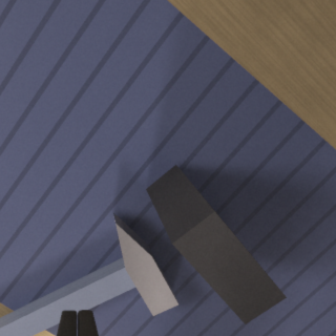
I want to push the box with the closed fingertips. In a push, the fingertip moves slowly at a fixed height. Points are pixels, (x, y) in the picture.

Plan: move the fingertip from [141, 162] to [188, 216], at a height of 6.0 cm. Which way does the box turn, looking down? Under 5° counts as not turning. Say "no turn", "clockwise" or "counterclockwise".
no turn
